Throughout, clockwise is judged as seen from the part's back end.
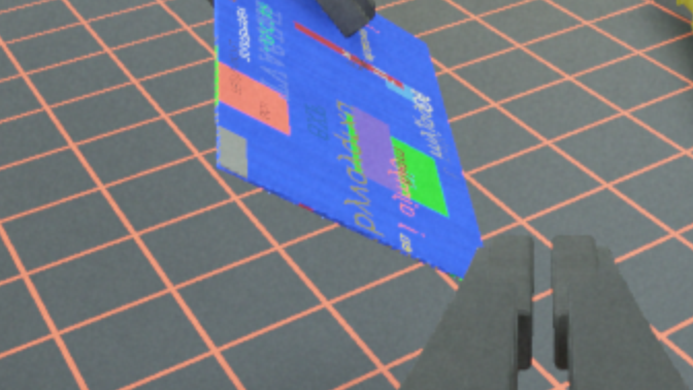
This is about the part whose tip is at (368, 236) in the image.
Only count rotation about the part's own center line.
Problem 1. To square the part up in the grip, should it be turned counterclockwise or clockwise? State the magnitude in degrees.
Counterclockwise, 17°
